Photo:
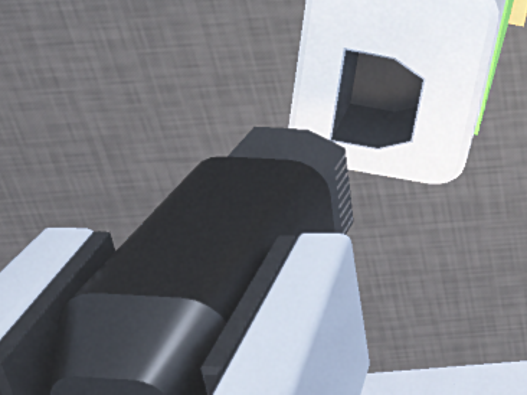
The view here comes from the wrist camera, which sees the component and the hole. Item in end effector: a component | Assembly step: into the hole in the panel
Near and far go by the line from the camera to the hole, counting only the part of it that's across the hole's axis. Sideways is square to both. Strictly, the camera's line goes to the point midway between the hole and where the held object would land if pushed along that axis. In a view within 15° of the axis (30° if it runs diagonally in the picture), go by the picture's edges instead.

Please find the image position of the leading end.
(306, 182)
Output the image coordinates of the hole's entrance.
(378, 103)
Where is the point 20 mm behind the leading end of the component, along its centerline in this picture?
(230, 286)
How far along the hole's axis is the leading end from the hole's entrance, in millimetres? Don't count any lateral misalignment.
22.8 mm
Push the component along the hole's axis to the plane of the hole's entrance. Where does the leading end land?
(355, 90)
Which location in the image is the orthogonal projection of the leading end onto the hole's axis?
(333, 196)
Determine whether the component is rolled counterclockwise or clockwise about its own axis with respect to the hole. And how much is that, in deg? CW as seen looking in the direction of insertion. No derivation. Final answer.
14 deg counterclockwise
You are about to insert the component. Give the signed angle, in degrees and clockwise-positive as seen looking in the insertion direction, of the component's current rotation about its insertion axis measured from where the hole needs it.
-14°
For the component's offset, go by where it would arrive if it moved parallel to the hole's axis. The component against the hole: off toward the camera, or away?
toward the camera
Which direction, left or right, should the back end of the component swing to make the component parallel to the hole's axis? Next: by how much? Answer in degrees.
6 deg right
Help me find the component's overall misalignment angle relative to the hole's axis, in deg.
6
